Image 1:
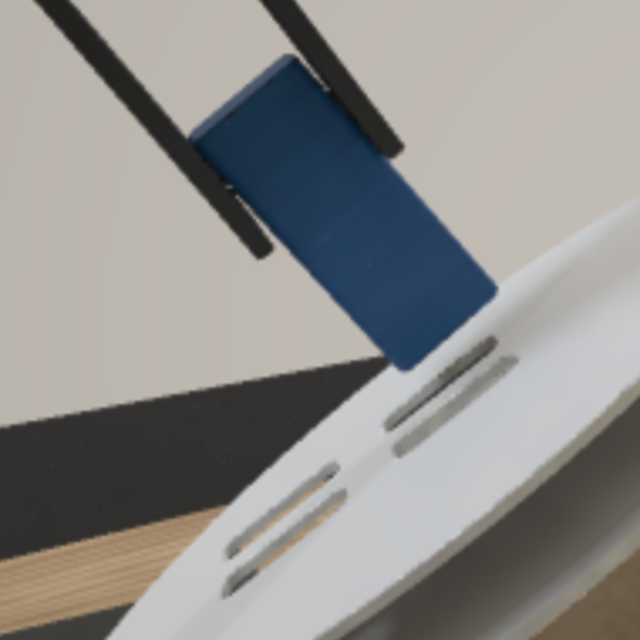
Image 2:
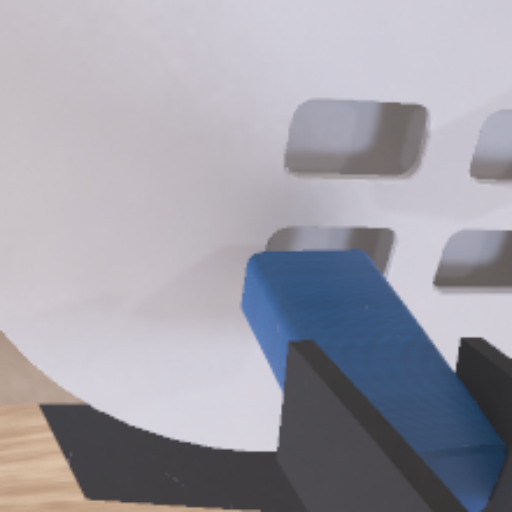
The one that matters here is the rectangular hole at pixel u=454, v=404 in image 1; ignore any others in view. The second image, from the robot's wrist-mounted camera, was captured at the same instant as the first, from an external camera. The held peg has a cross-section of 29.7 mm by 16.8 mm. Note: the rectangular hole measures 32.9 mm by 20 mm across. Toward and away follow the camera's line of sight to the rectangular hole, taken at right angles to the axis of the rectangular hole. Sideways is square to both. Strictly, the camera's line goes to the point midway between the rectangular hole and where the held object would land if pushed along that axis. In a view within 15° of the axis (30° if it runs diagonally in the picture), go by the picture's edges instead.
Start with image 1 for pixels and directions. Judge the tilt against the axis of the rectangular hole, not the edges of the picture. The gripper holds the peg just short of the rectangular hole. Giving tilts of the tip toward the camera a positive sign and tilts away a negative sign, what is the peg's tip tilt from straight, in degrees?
-8°
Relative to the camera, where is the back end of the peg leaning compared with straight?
Toward the camera
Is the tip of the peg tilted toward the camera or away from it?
away
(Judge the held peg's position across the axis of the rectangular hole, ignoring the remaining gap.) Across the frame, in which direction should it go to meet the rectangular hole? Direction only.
left
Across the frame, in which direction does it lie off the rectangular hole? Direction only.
right
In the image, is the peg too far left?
No
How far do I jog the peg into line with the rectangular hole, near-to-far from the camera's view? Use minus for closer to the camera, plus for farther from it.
-31.2 mm
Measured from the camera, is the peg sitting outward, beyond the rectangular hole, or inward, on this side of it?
Outward
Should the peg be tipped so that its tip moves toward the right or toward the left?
Its tip should move toward the left.
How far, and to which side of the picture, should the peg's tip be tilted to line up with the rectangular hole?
3° to the left
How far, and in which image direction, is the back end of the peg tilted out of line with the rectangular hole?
3° to the left
